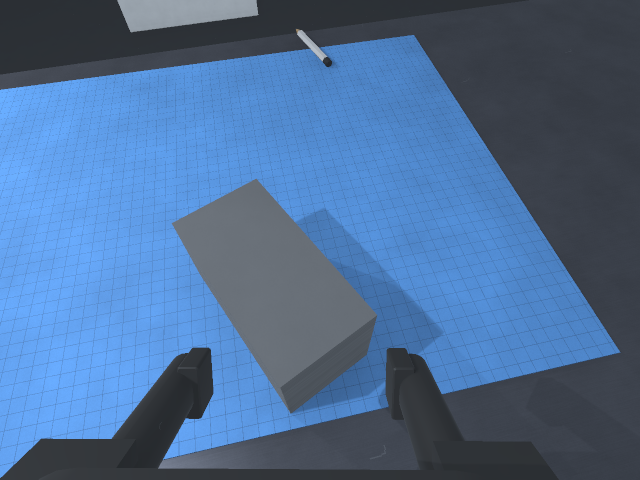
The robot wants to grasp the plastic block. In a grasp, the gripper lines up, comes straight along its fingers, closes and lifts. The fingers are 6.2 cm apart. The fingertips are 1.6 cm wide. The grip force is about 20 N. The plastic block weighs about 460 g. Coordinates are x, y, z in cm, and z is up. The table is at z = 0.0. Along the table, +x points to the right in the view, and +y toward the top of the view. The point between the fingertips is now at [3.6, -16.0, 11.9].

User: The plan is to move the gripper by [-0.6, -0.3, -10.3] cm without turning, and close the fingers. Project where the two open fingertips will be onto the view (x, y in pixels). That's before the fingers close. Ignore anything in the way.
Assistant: [244, 426] and [353, 427]

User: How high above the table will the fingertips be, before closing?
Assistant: 1.7 cm

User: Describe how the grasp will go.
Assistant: The fingers miss it, and close on air.

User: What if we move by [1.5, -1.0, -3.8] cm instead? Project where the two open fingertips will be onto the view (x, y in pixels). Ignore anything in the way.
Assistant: [264, 420] and [411, 421]

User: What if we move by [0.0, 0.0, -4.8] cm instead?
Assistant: [238, 400] and [372, 401]

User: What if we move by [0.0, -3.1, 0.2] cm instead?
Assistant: [195, 471] and [396, 472]

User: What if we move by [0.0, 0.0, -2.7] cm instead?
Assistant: [228, 388] and [377, 389]

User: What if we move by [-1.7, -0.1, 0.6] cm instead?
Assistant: [159, 368] and [338, 369]

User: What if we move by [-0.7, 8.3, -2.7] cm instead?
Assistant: [235, 226] and [351, 226]

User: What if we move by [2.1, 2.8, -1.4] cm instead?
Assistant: [279, 312] and [424, 312]

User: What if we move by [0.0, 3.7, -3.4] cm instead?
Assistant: [241, 312] and [369, 312]
